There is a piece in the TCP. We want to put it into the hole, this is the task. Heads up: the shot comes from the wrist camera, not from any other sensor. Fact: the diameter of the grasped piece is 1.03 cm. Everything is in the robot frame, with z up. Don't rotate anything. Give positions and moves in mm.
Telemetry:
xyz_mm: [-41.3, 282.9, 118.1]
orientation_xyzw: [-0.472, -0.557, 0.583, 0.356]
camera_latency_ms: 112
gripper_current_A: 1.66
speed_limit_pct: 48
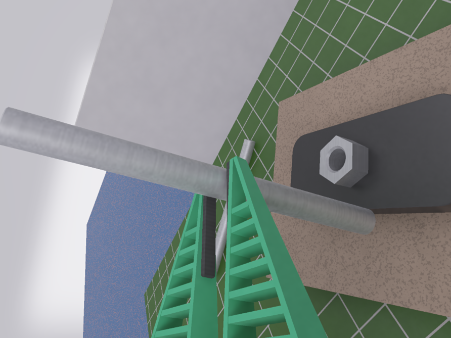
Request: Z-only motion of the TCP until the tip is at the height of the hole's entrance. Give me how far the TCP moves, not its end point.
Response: [0.0, 0.0, -1.5]

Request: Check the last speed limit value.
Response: 48%

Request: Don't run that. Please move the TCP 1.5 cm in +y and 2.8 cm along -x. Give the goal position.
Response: [-69.3, 297.9, 118.1]
